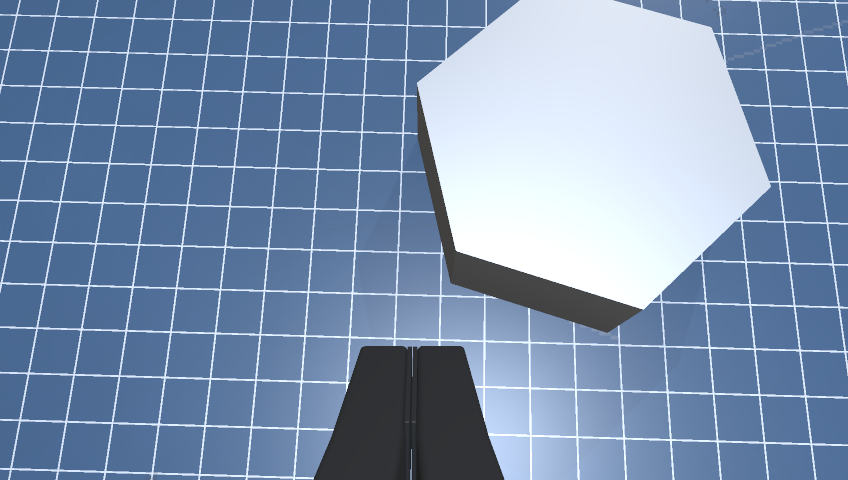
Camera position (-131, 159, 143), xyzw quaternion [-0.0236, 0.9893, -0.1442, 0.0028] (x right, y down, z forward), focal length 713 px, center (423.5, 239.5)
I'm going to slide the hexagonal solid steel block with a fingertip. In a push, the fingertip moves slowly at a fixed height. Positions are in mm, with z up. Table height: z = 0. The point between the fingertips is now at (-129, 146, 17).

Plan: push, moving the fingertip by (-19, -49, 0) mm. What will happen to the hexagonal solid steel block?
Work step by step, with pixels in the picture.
The push goes from (412, 376) to (523, 123).
In the picture, it goes mostly up.
The center of mass is at (576, 160). Projected to the push's height, it's at (580, 151).
The push's line passes left of the center of mass.
Pushing up, left of the center of mass, turns it clockwise.
Answer: It slides, and turns clockwise by about 20° (seen from above).

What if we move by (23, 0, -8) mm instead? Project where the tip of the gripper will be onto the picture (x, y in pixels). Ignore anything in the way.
(287, 375)
